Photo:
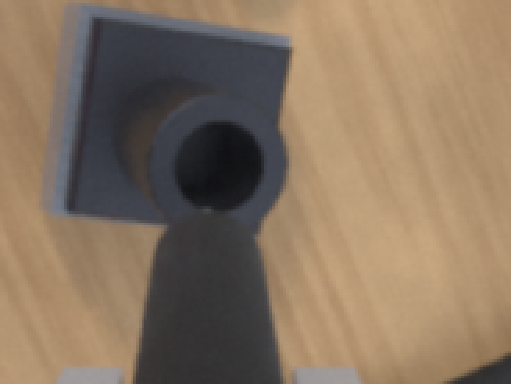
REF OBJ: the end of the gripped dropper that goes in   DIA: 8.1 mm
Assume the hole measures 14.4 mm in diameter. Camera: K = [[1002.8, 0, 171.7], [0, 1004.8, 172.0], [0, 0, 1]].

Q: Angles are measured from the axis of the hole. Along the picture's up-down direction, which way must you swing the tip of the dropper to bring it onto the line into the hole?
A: Downward
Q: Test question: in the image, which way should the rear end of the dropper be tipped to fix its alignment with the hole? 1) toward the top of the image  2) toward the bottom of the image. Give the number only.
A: 1
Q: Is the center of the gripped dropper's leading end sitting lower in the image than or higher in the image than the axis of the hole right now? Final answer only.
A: Lower
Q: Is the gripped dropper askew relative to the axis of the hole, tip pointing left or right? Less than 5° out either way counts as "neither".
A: Right
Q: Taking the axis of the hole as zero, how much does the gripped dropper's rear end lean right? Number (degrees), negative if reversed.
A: -14
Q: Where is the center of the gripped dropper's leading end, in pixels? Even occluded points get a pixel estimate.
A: (207, 214)
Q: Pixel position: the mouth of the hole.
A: (219, 167)
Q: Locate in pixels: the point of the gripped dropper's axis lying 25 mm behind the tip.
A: (207, 268)
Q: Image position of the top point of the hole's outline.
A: (219, 120)
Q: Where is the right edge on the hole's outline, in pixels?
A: (264, 165)
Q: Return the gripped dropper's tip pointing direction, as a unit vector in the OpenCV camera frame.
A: [0.03, -0.24, 0.97]
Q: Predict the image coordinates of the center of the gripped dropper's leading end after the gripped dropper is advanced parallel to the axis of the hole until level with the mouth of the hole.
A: (201, 209)
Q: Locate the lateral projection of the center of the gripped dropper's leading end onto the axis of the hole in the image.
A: (225, 171)
